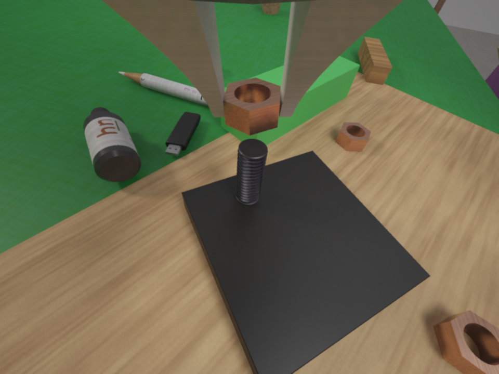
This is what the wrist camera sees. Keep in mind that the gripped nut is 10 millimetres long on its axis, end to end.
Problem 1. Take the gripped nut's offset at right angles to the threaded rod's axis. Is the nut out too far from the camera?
Yes
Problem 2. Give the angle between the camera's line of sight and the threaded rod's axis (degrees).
48.8
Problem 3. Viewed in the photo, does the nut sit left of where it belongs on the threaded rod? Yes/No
Yes
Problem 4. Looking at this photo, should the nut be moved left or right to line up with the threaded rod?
It should be moved right.
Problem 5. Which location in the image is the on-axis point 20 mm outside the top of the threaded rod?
(258, 100)
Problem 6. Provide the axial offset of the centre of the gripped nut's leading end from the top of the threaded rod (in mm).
8.1
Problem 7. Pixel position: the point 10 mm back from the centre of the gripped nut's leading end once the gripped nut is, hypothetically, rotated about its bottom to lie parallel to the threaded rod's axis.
(255, 93)
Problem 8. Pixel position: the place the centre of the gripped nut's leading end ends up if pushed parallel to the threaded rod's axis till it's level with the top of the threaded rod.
(250, 134)
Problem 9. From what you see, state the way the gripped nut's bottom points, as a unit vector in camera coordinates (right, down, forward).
[0.00, 0.63, 0.77]
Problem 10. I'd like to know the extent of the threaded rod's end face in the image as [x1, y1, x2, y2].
[238, 138, 267, 158]
